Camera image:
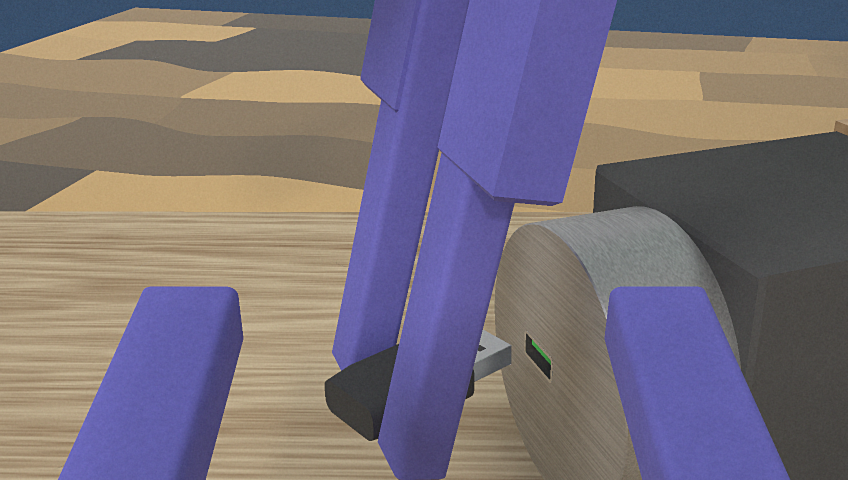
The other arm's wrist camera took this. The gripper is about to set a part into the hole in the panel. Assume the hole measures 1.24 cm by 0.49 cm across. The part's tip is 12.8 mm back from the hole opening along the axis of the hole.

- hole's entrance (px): x=538, y=356
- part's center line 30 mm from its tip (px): x=373, y=398
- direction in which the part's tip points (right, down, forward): [0.77, -0.28, 0.57]
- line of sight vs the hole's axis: 67 deg
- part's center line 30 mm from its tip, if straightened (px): x=349, y=370
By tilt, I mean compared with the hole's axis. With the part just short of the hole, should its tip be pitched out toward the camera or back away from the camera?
Out toward the camera
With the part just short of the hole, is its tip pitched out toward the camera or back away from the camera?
Back away from the camera
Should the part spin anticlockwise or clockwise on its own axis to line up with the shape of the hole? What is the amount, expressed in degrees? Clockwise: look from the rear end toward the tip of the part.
0 deg
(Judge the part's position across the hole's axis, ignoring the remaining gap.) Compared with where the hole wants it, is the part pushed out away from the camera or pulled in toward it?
Pulled in
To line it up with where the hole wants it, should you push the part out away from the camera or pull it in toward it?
Push out
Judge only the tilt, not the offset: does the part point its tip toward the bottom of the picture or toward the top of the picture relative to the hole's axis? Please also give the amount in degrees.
up, 11 deg
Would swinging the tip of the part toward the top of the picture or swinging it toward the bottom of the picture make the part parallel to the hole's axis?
down
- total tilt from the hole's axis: 20 deg
